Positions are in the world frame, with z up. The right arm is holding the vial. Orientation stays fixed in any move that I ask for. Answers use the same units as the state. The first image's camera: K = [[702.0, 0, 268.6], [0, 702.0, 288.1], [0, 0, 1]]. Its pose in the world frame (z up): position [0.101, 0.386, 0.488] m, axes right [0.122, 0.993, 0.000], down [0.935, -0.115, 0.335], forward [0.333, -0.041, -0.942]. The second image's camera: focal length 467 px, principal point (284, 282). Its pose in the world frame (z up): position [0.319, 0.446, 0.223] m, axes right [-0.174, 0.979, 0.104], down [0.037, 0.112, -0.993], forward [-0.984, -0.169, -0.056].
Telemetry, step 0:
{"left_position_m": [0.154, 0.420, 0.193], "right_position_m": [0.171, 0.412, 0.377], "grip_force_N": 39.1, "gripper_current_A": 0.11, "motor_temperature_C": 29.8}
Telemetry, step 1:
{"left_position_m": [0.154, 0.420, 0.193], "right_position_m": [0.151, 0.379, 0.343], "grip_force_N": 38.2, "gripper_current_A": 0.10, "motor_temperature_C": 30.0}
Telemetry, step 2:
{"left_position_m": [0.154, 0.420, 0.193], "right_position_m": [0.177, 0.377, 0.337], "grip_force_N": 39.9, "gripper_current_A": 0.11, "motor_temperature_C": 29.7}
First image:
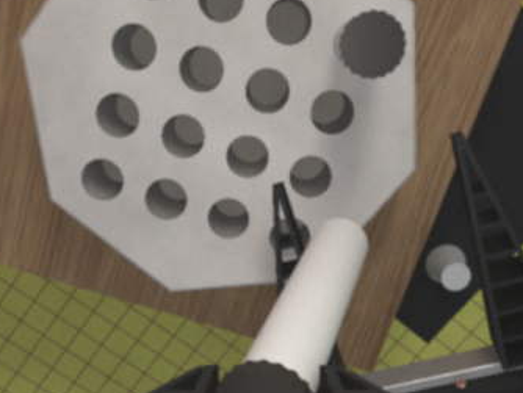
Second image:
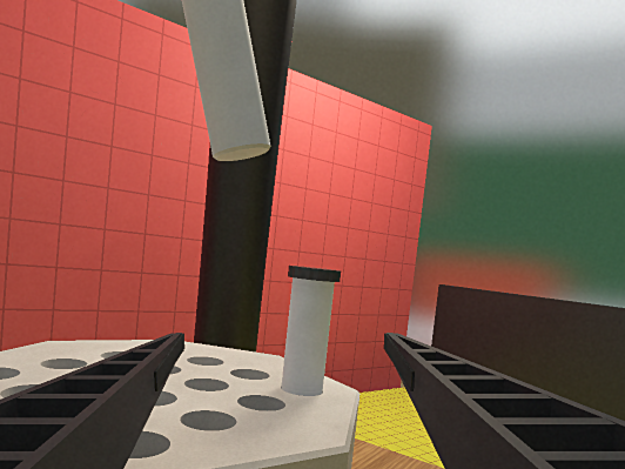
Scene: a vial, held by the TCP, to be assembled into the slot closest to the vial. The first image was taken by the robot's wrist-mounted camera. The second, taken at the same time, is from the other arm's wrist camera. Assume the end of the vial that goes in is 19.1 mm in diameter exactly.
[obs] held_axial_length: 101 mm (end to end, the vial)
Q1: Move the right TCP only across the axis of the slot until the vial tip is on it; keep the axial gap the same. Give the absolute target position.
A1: [0.170, 0.372, 0.337]
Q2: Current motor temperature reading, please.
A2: 29.7 C
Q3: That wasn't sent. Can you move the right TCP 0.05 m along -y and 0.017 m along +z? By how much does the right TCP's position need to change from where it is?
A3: [0.000, -0.050, 0.017]
